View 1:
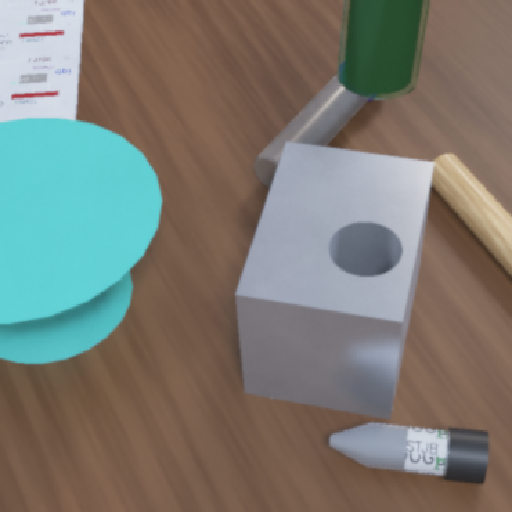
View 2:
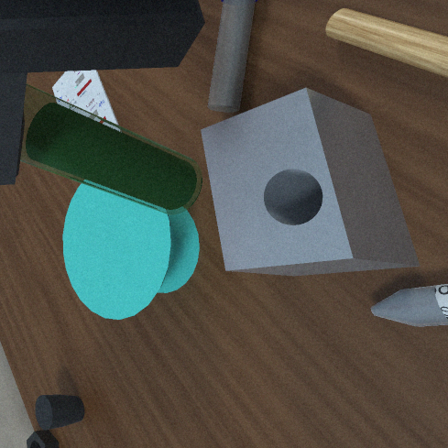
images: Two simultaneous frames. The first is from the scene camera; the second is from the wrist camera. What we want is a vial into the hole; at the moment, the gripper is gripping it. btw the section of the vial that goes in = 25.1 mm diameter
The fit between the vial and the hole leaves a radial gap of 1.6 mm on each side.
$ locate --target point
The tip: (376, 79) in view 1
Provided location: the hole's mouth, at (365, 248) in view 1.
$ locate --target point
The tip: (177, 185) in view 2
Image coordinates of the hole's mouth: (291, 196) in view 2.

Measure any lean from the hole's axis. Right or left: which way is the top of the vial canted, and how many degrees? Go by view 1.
Right, 3 degrees
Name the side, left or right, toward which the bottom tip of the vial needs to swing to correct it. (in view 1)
right
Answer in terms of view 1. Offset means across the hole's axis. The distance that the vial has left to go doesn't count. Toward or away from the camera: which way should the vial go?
Away from the camera
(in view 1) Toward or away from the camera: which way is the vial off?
Toward the camera
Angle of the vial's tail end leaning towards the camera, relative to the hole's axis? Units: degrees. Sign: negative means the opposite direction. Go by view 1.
-8
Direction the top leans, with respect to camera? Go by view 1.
Away from the camera.
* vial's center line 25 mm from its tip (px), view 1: (386, 4)
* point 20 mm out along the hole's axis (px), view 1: (368, 212)
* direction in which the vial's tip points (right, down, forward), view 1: [-0.05, 0.70, 0.71]
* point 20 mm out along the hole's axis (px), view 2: (267, 191)
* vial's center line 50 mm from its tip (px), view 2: (84, 147)
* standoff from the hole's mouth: 85 mm
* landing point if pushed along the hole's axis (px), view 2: (295, 208)
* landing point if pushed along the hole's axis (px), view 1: (364, 260)
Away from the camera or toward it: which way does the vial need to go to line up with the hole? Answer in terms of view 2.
away
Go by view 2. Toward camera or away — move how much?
3 mm away from the camera.
